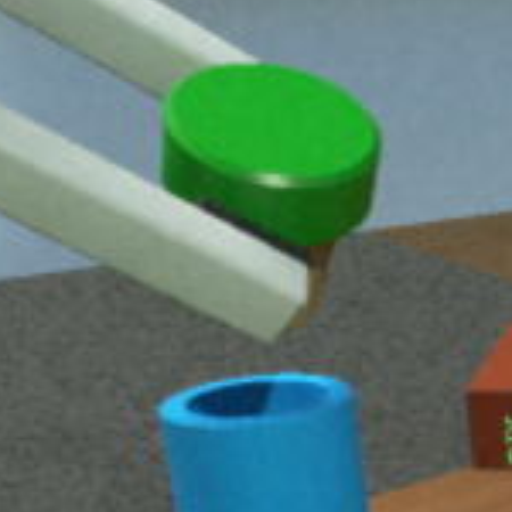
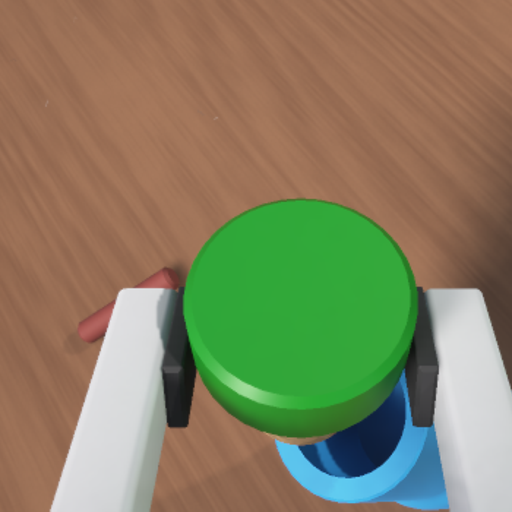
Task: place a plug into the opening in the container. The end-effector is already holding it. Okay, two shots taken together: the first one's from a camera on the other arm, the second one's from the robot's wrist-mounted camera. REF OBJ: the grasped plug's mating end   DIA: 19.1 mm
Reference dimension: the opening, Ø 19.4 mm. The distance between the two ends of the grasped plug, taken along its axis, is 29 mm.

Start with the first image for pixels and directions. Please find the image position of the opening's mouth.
(256,398)
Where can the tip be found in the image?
(256,297)
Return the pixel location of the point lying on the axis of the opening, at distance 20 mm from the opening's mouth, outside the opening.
(234,256)
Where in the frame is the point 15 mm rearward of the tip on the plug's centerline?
(265,209)
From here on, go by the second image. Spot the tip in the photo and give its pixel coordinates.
(300,389)
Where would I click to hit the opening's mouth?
(346,410)
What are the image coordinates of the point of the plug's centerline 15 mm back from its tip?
(301,344)
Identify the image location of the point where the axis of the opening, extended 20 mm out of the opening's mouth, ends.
(288,399)
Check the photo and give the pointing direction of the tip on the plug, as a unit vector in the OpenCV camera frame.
[-0.02, 0.60, 0.80]
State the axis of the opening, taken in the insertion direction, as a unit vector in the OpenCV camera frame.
[0.41, 0.33, 0.85]
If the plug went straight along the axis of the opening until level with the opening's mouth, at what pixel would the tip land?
(340,398)
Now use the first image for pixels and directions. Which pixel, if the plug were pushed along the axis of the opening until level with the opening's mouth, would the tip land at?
(271,395)
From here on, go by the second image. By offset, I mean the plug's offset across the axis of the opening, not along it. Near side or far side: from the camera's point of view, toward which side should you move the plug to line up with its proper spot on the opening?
Near side
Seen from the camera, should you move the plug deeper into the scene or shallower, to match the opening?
Shallower
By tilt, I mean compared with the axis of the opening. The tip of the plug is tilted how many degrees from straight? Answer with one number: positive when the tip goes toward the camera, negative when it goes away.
-22°
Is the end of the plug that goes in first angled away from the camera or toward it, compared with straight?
away
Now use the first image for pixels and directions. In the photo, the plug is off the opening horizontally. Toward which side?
The right side
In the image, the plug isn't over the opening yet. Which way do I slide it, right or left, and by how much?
Left, 2 mm
